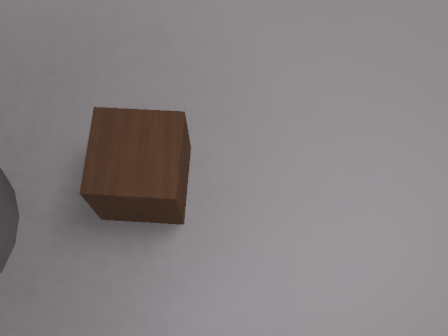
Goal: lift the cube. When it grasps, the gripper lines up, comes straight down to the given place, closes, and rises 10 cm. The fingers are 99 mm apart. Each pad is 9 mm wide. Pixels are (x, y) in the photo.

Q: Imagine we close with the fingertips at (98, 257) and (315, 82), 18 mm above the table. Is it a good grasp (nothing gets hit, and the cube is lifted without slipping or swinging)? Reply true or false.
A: false
